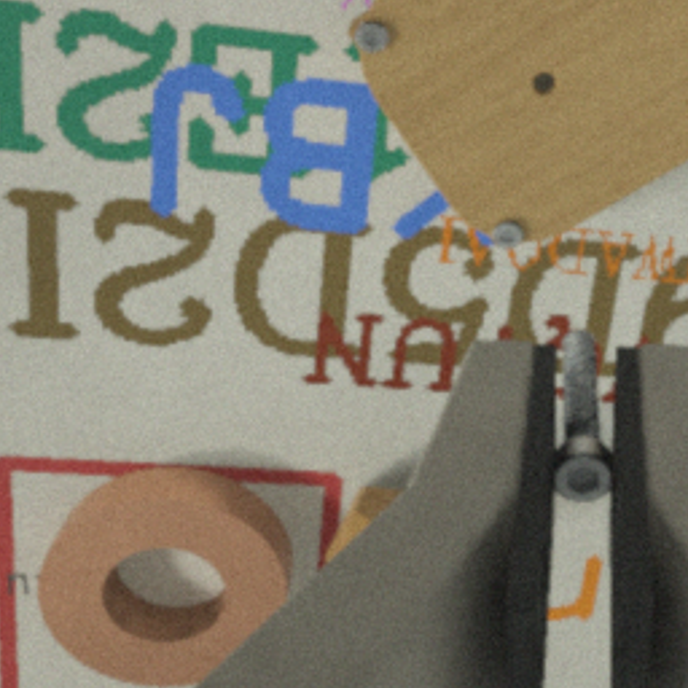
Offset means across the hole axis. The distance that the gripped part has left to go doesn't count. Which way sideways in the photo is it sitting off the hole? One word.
left
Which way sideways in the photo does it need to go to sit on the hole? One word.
right
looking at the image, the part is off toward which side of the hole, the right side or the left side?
the left side
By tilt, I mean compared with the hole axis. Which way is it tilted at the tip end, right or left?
right
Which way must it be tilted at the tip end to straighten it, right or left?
left
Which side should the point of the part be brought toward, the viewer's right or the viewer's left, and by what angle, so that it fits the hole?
The viewer's left, 6°
